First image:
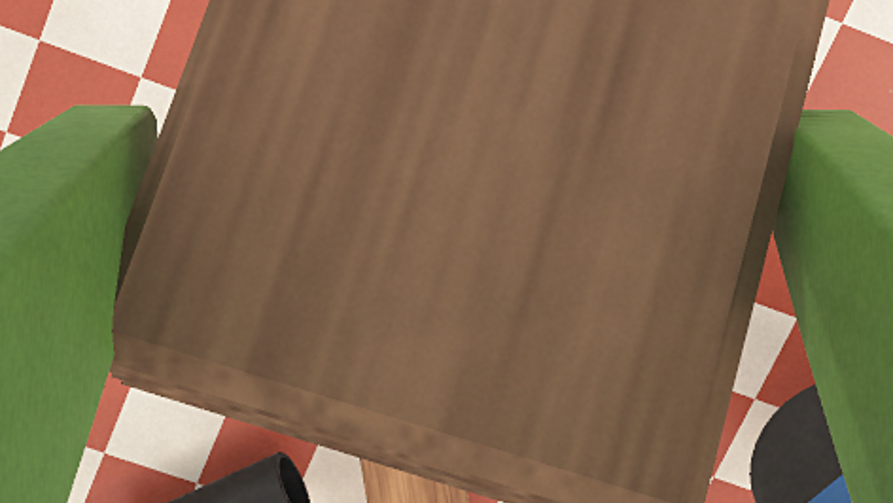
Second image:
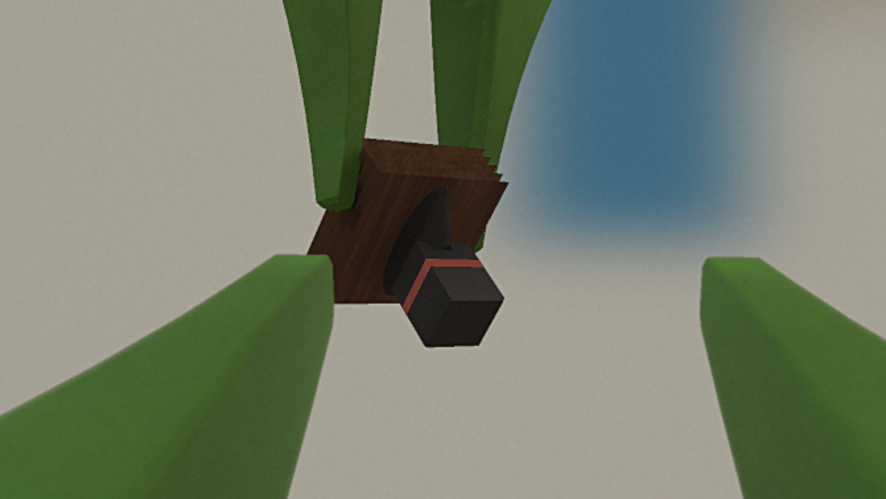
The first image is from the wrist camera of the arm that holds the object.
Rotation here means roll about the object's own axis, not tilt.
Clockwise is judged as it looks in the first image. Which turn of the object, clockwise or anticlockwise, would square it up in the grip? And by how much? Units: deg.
anticlockwise, 16°
